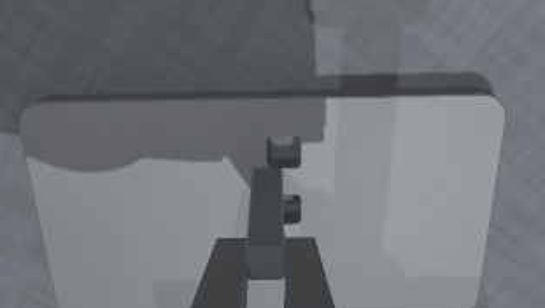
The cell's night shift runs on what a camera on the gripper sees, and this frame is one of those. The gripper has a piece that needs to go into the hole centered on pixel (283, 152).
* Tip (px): (267, 183)
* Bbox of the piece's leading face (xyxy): [251, 168, 283, 197]
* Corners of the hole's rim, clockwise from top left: (266, 137), (300, 136), (300, 168), (267, 168)
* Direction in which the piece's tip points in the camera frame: [0.00, -0.50, 0.87]
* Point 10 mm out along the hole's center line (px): (284, 166)
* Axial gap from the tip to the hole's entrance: 1 mm
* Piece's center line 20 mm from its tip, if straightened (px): (266, 213)
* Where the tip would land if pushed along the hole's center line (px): (267, 181)

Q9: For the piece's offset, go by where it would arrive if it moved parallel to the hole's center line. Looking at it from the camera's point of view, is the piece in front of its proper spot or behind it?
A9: behind
